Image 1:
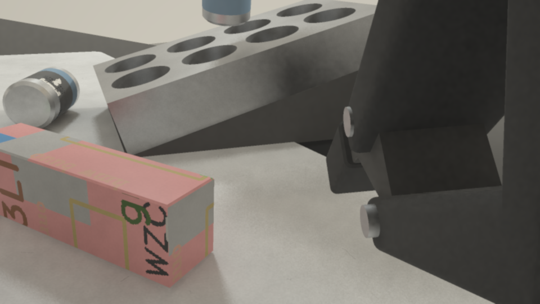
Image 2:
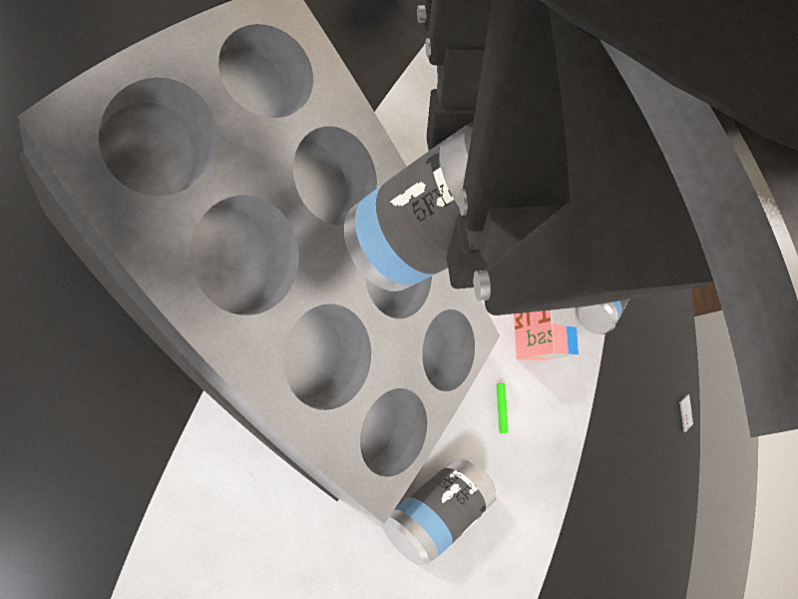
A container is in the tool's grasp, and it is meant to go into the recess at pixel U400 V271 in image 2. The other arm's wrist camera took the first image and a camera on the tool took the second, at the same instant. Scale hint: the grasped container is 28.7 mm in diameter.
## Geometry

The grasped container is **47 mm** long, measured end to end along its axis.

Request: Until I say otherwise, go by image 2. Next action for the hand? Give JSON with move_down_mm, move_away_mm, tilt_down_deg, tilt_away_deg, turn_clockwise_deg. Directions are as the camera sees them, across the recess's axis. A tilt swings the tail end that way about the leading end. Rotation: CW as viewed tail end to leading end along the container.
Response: {"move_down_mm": 8.5, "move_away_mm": 21.2, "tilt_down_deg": 18, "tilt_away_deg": -4, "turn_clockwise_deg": 0}
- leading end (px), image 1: (226,19)
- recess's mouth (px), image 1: (209,54)
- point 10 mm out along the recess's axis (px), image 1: (204,37)
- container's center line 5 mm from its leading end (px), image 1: (226,10)
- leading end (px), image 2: (378,247)
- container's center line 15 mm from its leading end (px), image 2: (414,226)
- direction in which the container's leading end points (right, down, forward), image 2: [-0.68, 0.32, 0.66]
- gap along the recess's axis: 13.9 mm
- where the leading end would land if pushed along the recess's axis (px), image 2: (350,251)
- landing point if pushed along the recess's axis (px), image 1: (231,41)
